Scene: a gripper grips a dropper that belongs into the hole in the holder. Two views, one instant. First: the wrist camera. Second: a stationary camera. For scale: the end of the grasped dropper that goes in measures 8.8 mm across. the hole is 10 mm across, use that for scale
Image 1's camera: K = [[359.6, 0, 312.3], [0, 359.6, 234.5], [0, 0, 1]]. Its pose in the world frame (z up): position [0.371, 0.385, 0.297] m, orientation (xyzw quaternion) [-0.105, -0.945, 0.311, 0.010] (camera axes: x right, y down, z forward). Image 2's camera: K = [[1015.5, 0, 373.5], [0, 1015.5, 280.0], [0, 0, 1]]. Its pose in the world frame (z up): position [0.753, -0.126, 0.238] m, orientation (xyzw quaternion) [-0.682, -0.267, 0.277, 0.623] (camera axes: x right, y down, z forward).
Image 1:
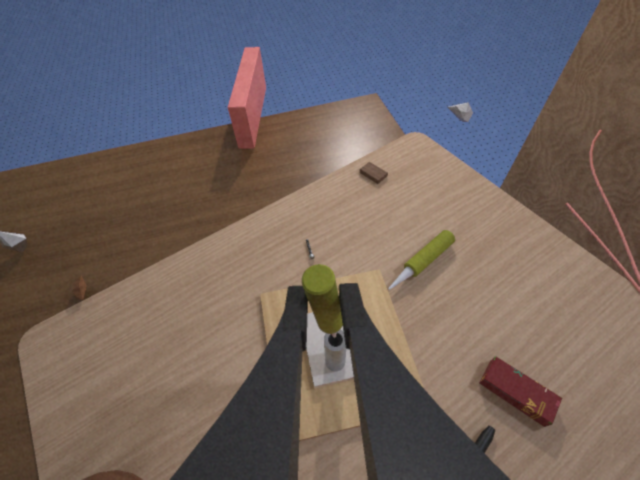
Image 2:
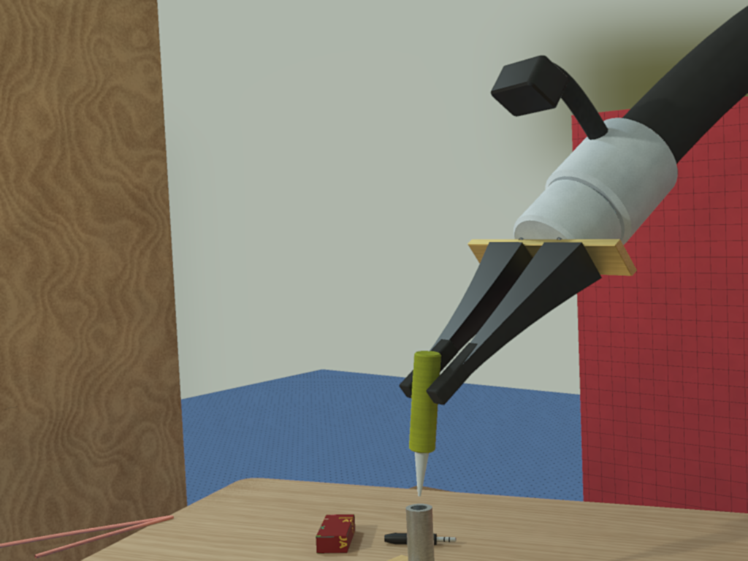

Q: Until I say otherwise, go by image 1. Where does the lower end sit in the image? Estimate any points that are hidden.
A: (334, 335)

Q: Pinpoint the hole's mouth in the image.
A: (335, 339)

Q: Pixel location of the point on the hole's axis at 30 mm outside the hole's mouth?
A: (335, 321)

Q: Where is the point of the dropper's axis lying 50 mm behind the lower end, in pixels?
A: (326, 307)

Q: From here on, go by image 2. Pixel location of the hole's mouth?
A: (419, 507)

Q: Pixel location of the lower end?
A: (419, 495)

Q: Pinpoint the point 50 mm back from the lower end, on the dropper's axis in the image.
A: (424, 413)

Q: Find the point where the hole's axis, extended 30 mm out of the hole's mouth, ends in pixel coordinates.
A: (416, 457)

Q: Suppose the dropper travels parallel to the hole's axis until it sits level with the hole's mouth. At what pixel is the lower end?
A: (419, 507)

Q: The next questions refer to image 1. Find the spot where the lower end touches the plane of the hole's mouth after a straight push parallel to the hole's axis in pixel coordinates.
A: (334, 339)

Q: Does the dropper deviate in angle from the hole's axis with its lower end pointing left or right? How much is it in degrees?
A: right, 5°

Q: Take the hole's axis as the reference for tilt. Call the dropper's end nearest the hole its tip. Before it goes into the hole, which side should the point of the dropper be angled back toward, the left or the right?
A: It should be angled back toward the left.

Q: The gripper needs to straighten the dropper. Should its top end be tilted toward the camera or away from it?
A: away

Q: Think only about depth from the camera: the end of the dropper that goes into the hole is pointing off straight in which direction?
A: Away from the camera

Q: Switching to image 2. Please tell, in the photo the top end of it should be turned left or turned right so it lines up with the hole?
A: left

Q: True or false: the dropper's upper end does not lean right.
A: false
